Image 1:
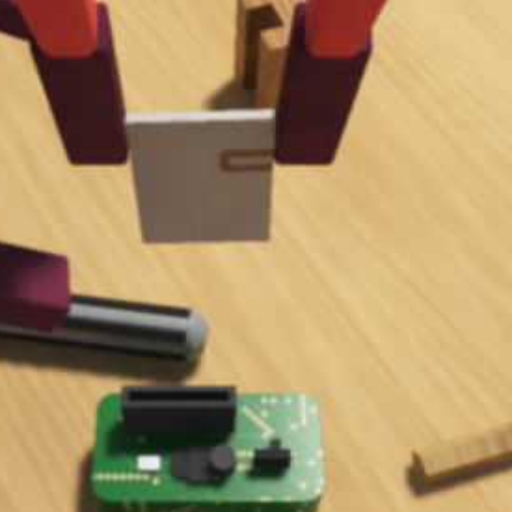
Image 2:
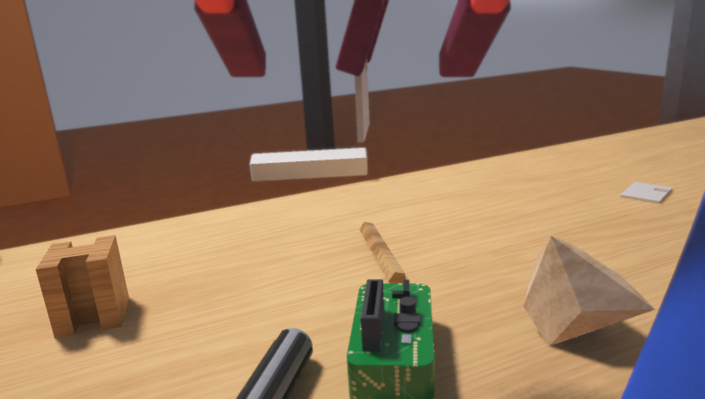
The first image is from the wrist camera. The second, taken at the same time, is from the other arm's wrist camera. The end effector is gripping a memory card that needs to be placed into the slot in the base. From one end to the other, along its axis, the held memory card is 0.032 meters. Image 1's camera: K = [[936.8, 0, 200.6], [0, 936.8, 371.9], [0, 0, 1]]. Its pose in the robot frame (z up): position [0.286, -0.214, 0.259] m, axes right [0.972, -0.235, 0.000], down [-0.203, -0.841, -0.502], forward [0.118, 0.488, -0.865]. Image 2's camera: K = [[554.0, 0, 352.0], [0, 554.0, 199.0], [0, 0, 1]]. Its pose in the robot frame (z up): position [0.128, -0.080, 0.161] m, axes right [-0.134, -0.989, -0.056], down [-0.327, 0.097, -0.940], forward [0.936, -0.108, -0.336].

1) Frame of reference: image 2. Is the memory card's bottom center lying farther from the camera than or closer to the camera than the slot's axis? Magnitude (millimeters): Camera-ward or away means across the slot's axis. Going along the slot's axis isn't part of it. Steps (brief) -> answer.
Image 2: bottom at [363, 133], slot at [372, 297]
Image 1: bottom at [206, 239], slot at [178, 395]
Let g be the gap along the axis, d the offset away from image 2's camera, and s the offset to the right in image 2
s ≈ -0.1 mm
In image 2 it looks 55.6 mm out along the axis: 0.87 g + 0.5 d = 55.6
In image 1 it looks 6.4 mm across the axis (right is positive): 1.0 d + 0.04 s = 6.4
Solving: g = 60.2 mm, d = 6.4 mm
So: 6.4 mm farther
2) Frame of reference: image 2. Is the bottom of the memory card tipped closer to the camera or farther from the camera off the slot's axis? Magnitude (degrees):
2 deg farther
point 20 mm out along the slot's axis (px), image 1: [176, 353]
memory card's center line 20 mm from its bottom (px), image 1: [202, 167]
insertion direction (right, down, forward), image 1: [0.00, 0.50, 0.87]
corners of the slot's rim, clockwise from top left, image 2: [370, 281], [378, 281], [374, 315], [365, 315]
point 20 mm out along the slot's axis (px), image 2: [369, 247]
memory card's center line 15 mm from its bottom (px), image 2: [362, 89]
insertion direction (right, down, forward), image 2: [0.06, 0.94, 0.34]
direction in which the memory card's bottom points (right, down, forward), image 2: [0.05, 0.93, 0.37]
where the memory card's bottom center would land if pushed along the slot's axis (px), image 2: [371, 288]
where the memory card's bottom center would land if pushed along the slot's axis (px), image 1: [204, 393]
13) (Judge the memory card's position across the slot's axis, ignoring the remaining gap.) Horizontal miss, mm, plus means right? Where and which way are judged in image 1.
6.4 mm
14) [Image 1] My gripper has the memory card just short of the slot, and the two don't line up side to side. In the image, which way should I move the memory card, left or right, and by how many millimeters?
Left, 6.4 mm
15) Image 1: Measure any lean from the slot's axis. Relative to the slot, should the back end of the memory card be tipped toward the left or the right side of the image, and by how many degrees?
Toward the right side, 2 degrees
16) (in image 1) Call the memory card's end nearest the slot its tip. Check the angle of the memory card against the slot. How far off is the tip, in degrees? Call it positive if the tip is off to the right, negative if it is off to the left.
+2°
